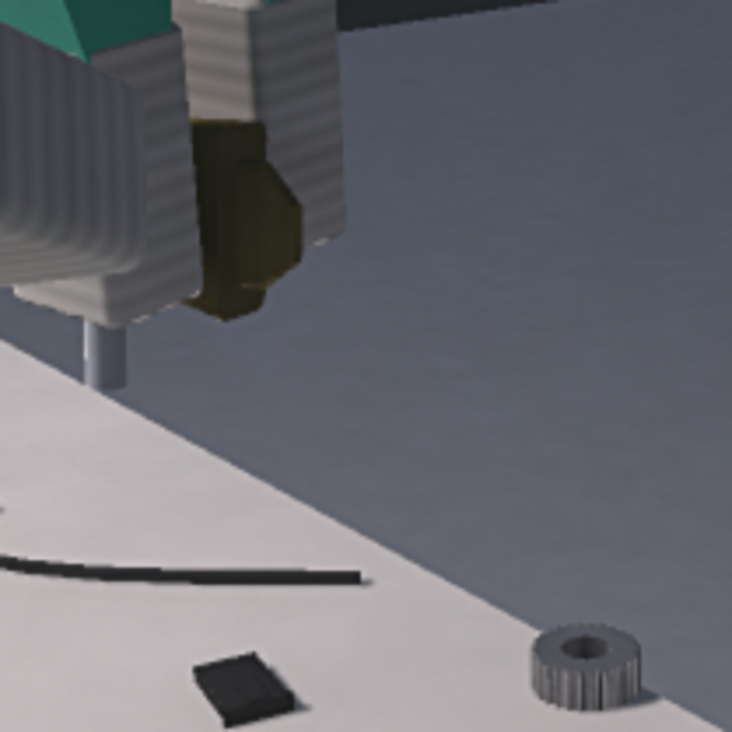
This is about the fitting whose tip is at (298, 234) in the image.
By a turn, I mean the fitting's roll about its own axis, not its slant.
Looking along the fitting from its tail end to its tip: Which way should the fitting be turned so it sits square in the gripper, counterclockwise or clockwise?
Clockwise

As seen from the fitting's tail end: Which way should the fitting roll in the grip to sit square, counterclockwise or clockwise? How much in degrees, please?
Clockwise, 6°
